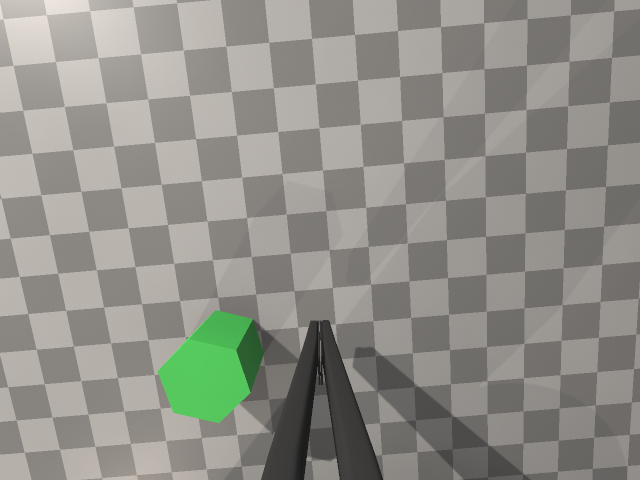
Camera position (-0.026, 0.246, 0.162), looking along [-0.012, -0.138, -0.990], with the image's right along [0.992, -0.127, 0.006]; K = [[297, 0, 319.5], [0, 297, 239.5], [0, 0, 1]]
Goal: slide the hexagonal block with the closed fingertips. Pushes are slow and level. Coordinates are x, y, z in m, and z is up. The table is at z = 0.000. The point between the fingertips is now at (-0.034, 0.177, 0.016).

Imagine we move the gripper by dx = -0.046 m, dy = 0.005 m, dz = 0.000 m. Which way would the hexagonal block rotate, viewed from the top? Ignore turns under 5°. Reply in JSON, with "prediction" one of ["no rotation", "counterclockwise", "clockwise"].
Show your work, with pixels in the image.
The push goes from (319, 332) to (231, 334).
In the image, it goes mostly left.
The center of mass is at (217, 361).
The push's line passes above the center of mass.
Pushing left, above the center of mass, turns it counterclockwise.
Answer: {"prediction": "counterclockwise"}

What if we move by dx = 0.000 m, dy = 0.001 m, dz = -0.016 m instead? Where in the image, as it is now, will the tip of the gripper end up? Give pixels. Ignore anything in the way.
(319, 318)
